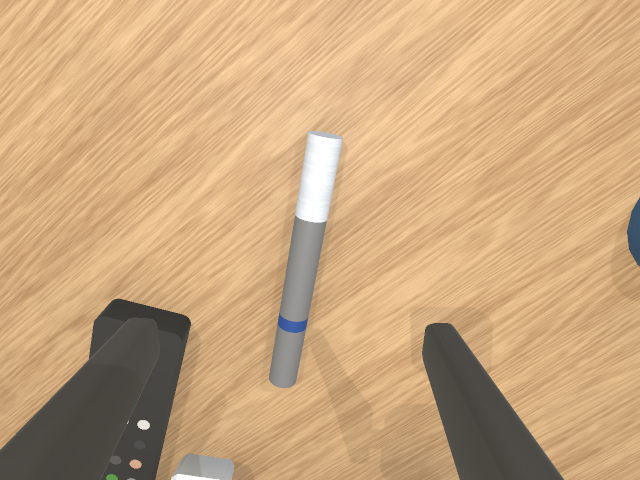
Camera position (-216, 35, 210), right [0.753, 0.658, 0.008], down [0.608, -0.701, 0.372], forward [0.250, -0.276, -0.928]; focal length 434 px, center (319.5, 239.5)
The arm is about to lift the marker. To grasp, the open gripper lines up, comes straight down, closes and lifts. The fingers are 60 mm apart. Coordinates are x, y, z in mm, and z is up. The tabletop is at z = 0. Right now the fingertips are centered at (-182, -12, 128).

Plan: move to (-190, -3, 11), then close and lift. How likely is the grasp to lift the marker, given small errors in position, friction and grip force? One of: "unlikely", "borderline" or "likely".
borderline

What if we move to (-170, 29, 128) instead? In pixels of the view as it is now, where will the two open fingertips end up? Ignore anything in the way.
(319, 244) and (606, 250)

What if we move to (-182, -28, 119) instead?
(136, 355) and (371, 359)

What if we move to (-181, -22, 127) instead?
(138, 365) and (395, 369)
